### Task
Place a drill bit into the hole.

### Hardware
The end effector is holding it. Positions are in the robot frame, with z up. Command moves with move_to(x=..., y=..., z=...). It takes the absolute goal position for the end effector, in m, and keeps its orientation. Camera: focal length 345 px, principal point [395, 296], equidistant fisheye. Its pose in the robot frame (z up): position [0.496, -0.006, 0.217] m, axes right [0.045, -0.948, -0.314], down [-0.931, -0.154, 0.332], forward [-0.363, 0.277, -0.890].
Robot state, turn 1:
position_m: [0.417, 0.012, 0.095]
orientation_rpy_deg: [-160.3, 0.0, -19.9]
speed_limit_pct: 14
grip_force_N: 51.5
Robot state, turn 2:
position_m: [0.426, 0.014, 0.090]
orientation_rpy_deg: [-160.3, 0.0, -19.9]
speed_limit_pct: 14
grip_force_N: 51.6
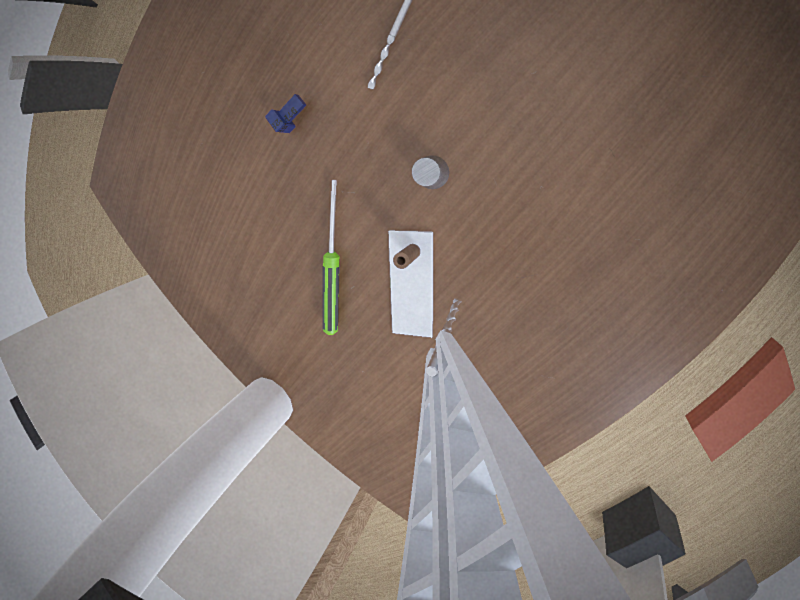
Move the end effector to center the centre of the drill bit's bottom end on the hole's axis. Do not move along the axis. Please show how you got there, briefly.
Now at [0.426, 0.014, 0.090]
Move by [0.016, 0.037, 0.000]
x: 0.426 + 0.016 = 0.442
y: 0.014 + 0.037 = 0.051
z: 0.090 + 0.000 = 0.090
Final answer: move_to(x=0.442, y=0.051, z=0.090)
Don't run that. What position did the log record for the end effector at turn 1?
[0.417, 0.012, 0.095]
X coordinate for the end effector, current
0.426 m
